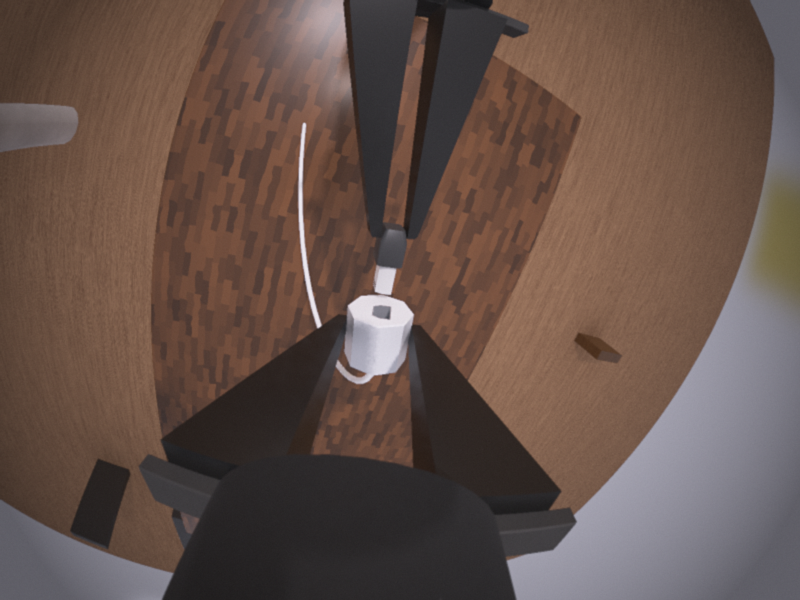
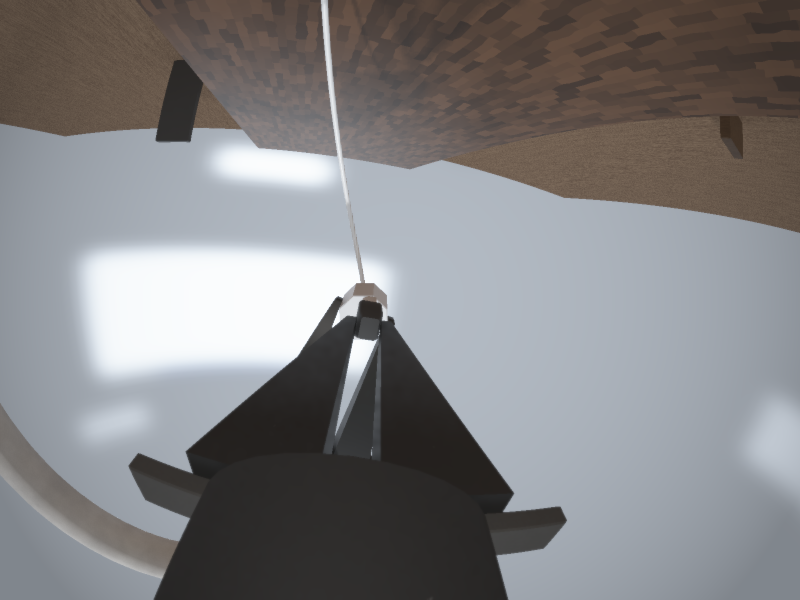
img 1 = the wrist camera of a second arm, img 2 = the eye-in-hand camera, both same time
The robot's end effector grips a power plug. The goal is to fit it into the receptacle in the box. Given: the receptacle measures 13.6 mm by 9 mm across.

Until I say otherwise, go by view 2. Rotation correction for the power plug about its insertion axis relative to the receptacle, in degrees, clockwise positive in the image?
+11
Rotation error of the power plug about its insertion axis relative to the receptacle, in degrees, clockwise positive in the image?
-11
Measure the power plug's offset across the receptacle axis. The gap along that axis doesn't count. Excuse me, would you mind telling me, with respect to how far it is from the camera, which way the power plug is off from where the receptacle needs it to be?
Too near the camera
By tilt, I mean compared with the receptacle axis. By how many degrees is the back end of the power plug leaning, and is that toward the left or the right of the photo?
3°, toward the right.
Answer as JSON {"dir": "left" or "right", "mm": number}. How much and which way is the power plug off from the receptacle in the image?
{"dir": "right", "mm": 2}
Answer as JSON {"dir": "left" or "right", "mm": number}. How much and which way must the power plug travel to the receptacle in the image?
{"dir": "left", "mm": 2}
